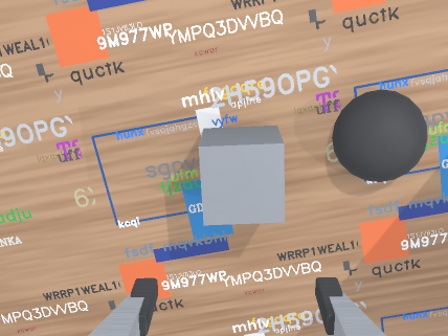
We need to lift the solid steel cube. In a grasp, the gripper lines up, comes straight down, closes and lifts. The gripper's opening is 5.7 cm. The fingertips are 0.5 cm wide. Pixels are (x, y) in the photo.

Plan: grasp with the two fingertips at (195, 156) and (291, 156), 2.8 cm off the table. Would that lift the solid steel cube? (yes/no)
yes
